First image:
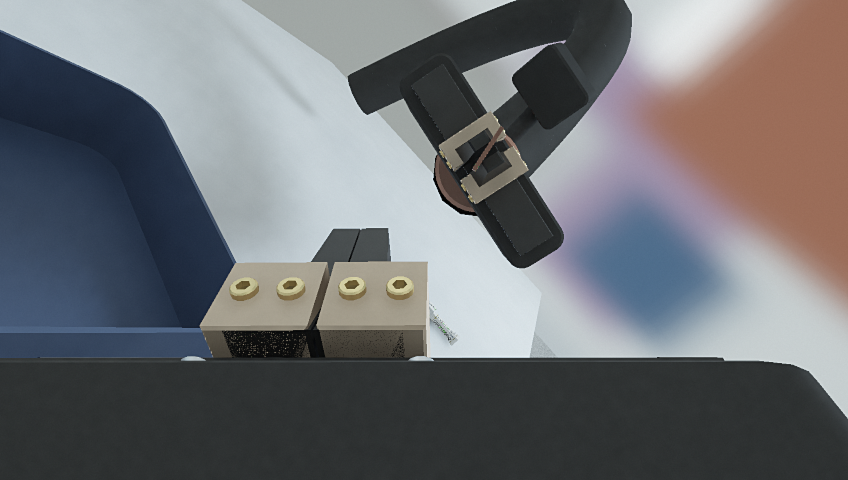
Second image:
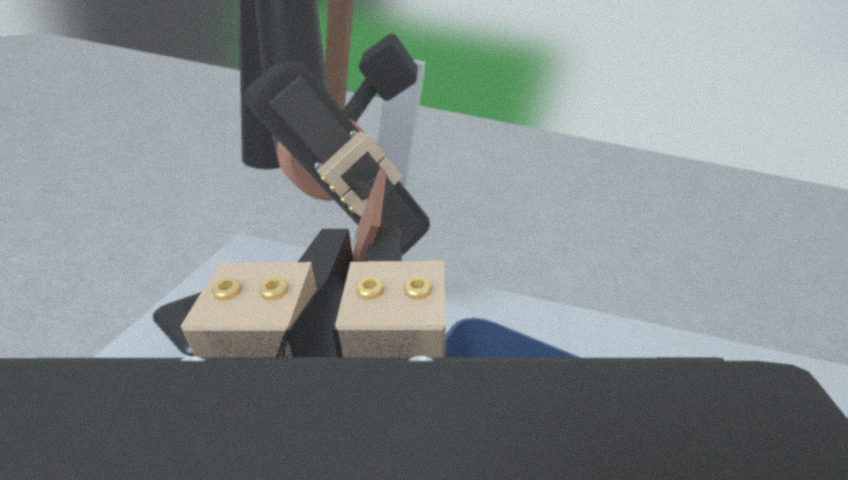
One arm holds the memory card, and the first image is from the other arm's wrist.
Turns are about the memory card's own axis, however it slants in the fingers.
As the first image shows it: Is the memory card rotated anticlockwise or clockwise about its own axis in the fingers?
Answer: Anticlockwise

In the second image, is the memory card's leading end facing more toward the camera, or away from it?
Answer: Away
